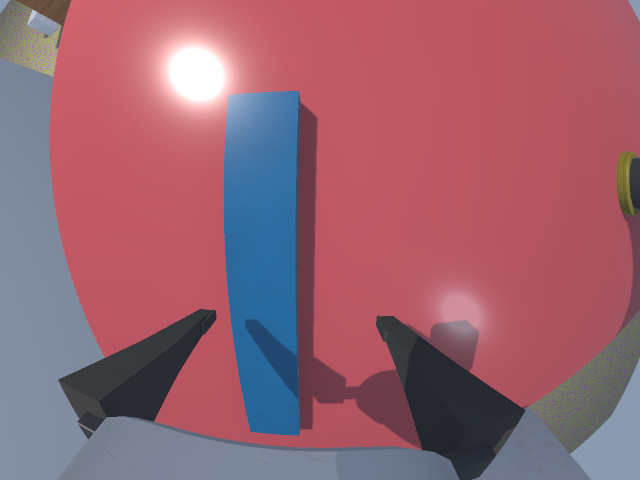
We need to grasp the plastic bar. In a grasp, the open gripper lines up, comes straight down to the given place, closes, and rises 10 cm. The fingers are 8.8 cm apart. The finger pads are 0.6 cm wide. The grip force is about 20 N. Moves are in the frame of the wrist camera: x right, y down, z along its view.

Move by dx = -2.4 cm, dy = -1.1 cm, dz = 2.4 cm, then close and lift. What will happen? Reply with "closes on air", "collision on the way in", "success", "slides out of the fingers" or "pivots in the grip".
closes on air
